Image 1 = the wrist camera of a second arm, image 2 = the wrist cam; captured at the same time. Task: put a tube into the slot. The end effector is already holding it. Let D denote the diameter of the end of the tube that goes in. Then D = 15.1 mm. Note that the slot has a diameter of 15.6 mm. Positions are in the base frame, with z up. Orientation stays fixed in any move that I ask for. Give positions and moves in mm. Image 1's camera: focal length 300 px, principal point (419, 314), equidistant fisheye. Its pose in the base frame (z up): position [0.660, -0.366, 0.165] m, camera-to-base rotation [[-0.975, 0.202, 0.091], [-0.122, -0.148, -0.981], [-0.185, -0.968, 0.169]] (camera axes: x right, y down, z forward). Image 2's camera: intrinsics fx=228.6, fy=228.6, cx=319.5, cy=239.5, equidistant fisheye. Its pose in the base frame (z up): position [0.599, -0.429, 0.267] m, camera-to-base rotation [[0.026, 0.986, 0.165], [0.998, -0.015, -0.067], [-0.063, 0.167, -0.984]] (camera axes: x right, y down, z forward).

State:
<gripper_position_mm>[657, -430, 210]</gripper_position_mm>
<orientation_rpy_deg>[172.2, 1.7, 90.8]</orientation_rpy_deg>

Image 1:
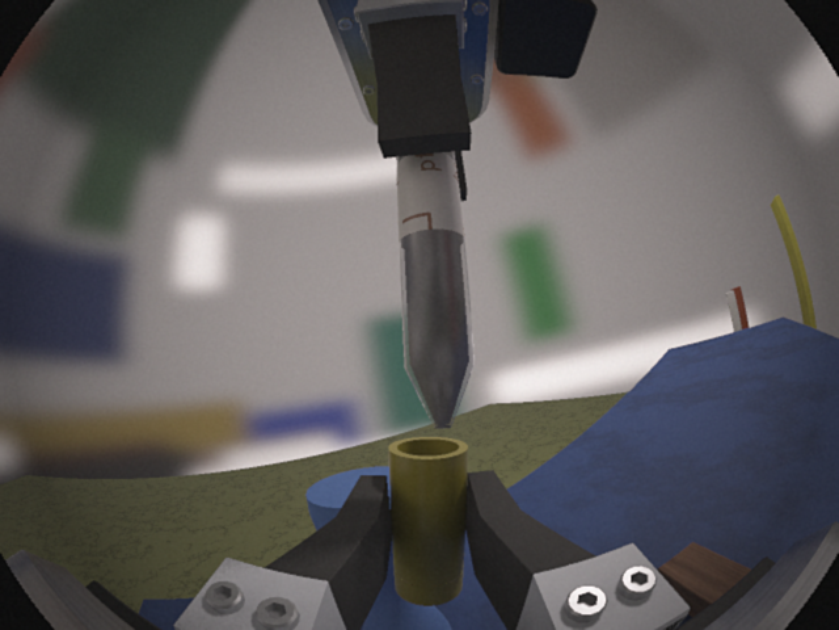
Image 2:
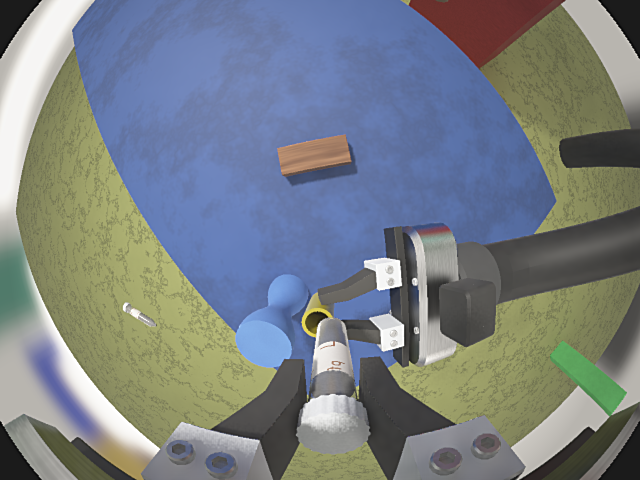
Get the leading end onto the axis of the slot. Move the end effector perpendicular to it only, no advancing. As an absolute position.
[661, -439, 211]
